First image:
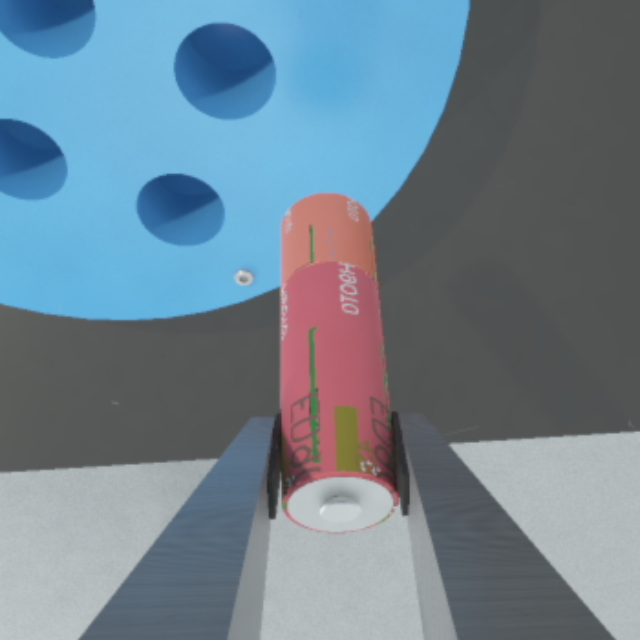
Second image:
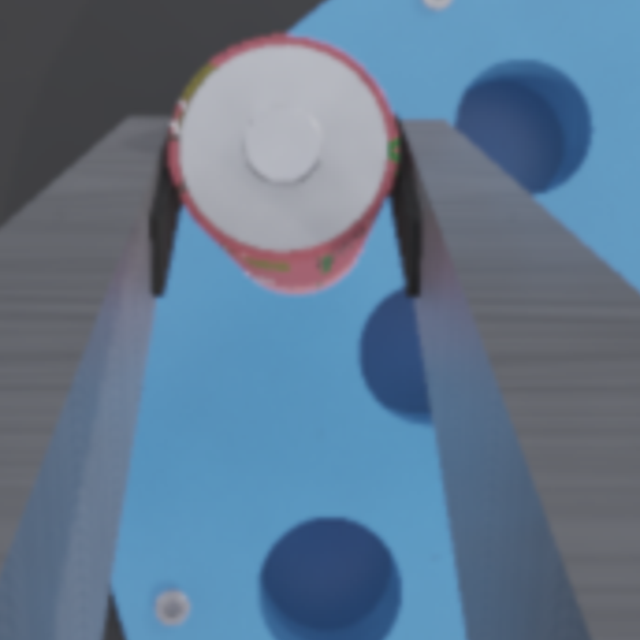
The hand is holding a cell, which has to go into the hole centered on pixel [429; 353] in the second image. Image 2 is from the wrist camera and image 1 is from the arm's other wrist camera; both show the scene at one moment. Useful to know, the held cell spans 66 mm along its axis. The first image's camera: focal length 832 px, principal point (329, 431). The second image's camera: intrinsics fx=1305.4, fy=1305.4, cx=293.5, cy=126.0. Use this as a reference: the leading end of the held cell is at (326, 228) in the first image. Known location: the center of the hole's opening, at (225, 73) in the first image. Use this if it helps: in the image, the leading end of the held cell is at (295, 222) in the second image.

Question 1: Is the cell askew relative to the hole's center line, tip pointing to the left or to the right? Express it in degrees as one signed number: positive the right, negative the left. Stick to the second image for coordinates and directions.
1.3
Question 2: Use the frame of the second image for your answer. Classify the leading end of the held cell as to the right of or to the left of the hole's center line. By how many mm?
Left, 20.0 mm
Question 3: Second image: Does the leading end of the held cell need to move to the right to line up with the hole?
Yes
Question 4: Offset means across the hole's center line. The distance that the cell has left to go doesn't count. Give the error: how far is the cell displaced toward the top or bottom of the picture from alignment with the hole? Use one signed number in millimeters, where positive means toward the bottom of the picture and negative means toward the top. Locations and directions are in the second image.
-17.7 mm
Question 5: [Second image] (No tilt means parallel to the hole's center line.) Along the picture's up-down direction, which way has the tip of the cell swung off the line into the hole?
Downward
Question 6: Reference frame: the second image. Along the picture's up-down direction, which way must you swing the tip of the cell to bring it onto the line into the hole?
Upward
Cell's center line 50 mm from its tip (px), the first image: (336, 428)
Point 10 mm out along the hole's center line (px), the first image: (222, 99)
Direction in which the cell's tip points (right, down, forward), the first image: [-0.04, -0.81, 0.59]
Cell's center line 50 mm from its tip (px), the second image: (287, 171)
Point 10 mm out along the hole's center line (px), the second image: (436, 356)
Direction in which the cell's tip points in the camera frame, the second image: [0.02, 0.17, 0.99]
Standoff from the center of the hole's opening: 28.6 mm
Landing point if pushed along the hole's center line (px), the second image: (294, 233)
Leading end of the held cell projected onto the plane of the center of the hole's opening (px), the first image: (324, 146)
